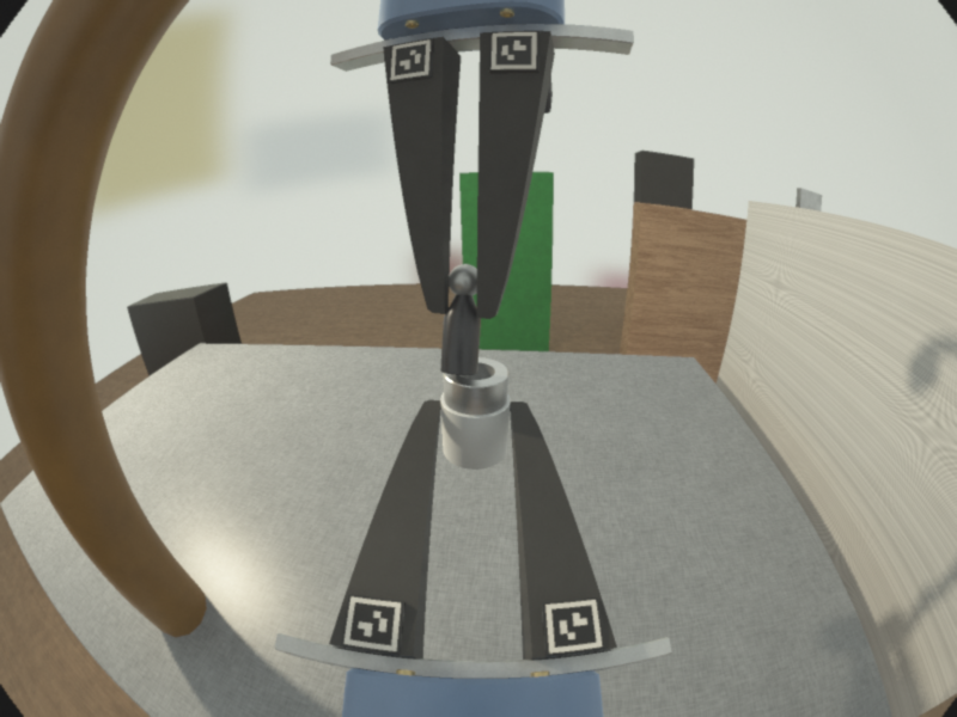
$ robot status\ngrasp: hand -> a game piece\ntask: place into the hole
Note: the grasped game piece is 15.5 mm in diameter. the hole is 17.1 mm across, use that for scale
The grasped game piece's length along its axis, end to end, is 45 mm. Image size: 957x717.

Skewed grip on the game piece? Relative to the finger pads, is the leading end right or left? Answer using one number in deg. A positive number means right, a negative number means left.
2.7
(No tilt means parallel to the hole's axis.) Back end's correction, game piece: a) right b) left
b
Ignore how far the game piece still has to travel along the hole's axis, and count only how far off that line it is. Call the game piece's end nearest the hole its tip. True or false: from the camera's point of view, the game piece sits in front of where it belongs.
True
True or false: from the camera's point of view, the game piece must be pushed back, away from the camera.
True
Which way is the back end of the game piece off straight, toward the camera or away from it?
Away from the camera, by 20.0°.
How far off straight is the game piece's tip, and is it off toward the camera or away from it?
20.0°, toward the camera
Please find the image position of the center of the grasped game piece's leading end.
(458, 372)
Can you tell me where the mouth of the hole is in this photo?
(476, 370)
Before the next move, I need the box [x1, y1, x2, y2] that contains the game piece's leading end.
[441, 370, 476, 375]
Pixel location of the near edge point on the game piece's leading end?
(458, 375)
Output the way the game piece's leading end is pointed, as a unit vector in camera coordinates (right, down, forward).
[-0.07, 0.99, 0.09]
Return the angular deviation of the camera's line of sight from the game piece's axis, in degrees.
82.6
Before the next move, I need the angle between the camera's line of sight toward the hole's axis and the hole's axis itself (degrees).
63.1
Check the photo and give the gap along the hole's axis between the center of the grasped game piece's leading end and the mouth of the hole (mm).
3.3
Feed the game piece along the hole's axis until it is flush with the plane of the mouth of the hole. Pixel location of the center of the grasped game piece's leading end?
(458, 379)
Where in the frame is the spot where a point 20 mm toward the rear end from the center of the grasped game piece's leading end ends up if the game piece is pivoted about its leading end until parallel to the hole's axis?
(458, 327)
